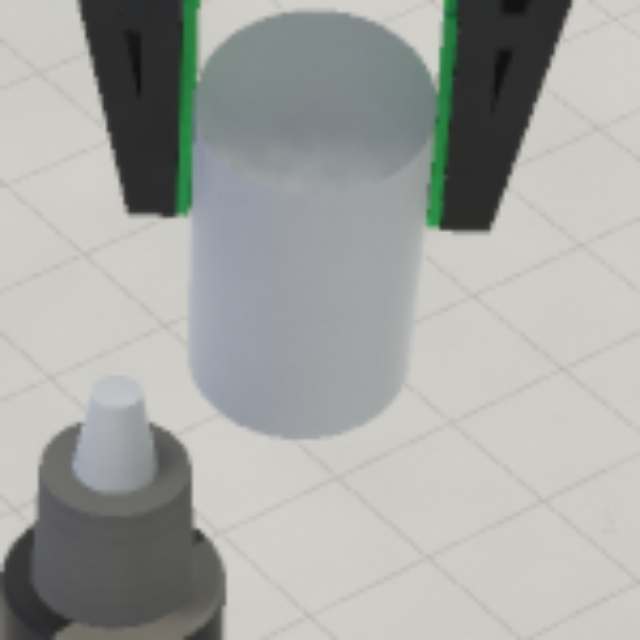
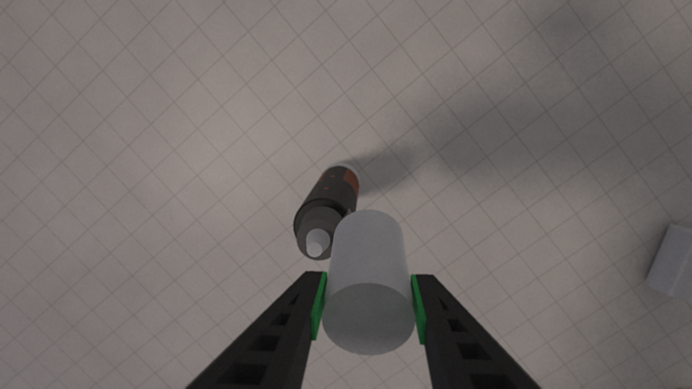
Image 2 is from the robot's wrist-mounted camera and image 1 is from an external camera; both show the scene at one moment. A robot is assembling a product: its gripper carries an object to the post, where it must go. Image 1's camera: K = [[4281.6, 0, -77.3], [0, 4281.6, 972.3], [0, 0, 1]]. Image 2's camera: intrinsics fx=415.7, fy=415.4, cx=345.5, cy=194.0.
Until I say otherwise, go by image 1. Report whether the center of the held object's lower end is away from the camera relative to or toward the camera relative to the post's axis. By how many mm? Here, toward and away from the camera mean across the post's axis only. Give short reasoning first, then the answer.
Image 1: leading end at (298, 351), post at (116, 391)
Image 2: leading end at (368, 240), post at (314, 249)
Let g be the gap along the axis, d the offset away from image 1's camera, and s the offset to the right in image 1
s ≈ 16.2 mm
In image 1 it looks 3.8 mm out along the axis: 0.77 g + 0.64 d - 0.02 s = 3.8
In image 2 it looks -8.1 mm out along the axis: 0.37 g - 0.86 d - 0.36 s = -8.1
Solving: g = 2.3 mm, d = 3.6 mm
=> away, 3.6 mm
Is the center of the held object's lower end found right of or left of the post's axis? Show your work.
Leading end at (298, 351), post at (116, 391)
Gap along the axis ≈ 2.2 mm
Pushed straight on, it lands at (297, 371)
Its miss has a component of 180.2 px right
Scale that way ≈ 11.11 px/mm
Offset = 180.2 / 11.11 = 16.2 mm
=> right
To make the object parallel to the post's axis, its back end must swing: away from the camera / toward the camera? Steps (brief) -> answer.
Leading end at (298, 351)
30 mm back along its center line: (313, 127)
If it were straight, that would be at (314, 75)
The difference has a component of 45.6 px toward the camera
At about 7.13 px/mm, that's 45.6 / 7.13 = 6.4 mm
Its back end leans asin(6.4 / 30) = 12° that way, so its leading end points away from the camera
=> away
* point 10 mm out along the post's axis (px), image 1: (118, 304)
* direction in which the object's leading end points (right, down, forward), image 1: [0.03, 0.50, 0.86]
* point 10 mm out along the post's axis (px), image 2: (309, 262)
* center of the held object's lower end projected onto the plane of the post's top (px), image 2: (368, 237)
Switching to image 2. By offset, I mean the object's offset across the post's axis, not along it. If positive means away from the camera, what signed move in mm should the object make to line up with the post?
+7.3 mm
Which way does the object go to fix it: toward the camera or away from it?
Away from the camera, 7.3 mm.
